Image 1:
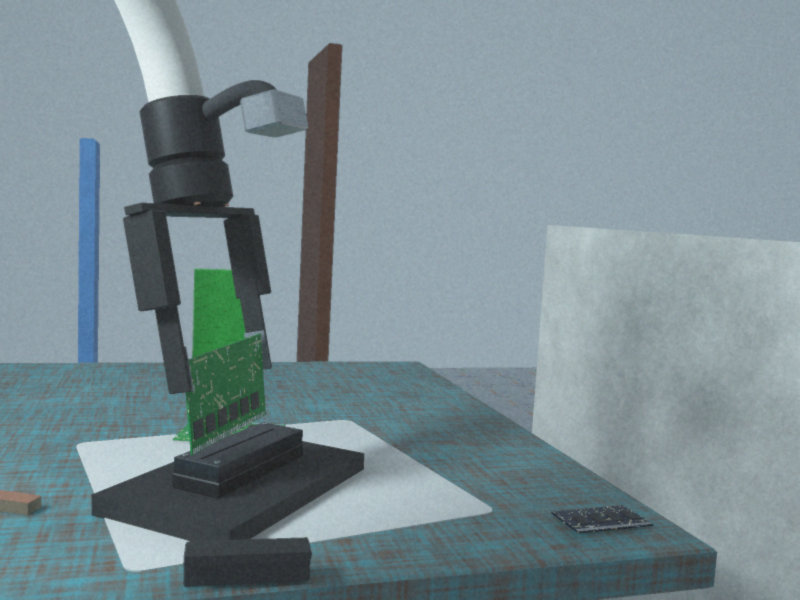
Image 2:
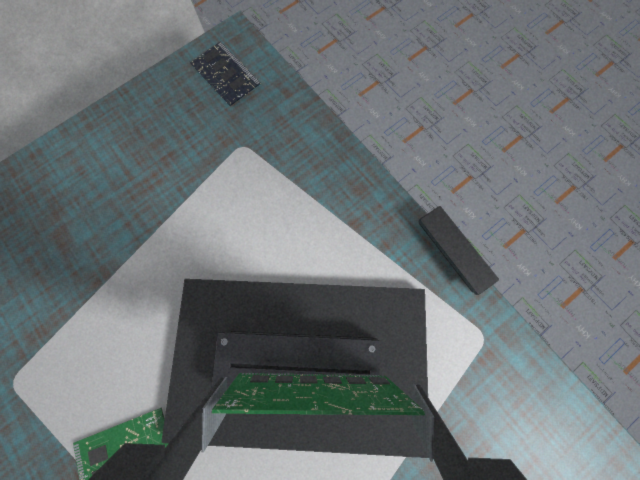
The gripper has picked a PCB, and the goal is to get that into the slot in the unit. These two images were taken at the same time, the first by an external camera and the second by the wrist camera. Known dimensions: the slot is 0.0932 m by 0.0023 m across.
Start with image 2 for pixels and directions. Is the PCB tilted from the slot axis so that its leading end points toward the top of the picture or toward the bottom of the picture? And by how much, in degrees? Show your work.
Leading end at [313, 375]
50 mm back along its center line: [318, 400]
If it were straight, that would be at [309, 393]
The difference has a component of 6.7 px toward the bottom of the picture
At about 2.24 px/mm, that's 6.7 / 2.24 = 3.0 mm
Its back end leans asin(3.0 / 50) = 3° that way, so its leading end points toward the top of the picture
Answer: Up, 3°
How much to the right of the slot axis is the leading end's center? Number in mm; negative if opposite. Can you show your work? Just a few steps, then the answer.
Leading end at [313, 375], slot at [299, 369]
Gap along the axis ≈ 8.9 mm
Pushed straight in, it lands at [313, 372]
Its miss has a component of 14.1 px right
Scale that way ≈ 1.51 px/mm
Offset = 14.1 / 1.51 = 9.3 mm
Answer: +9.3
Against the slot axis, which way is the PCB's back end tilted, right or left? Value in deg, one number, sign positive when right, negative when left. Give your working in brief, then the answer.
Leading end at [313, 375]
50 mm back along its center line: [318, 400]
If it were straight, that would be at [309, 393]
The difference has a component of 8.7 px right
At about 2.06 px/mm, that's 8.7 / 2.06 = 4.2 mm
Its back end leans asin(4.2 / 50) = 5° that way, so its leading end points left
Answer: +5
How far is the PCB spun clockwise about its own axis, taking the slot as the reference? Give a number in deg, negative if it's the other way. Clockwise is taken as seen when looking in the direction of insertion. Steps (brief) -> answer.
Across its leading end, its midline runs from [243, 374] to [381, 376]
Matched to the slot, that would run from [243, 373] to [381, 377]
So it's rolled about 1° counterclockwise
Answer: -1
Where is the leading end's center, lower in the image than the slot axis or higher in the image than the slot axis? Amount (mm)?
Lower, 2.3 mm
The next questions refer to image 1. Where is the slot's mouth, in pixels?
[240, 442]
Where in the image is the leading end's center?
[230, 433]
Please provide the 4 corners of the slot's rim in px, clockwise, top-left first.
[201, 457], [271, 428], [274, 429], [203, 458]
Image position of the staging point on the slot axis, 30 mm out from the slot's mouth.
[241, 404]
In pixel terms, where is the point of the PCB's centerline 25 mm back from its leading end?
[228, 401]
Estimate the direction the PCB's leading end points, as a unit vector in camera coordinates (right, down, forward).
[0.03, 0.99, 0.17]
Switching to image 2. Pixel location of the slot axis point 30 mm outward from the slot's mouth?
[295, 377]
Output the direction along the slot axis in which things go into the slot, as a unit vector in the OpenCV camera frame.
[0.02, 0.23, 0.97]
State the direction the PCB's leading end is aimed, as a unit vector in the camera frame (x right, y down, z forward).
[-0.07, 0.17, 0.98]
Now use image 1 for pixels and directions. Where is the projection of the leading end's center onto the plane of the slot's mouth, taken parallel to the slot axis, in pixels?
[230, 445]
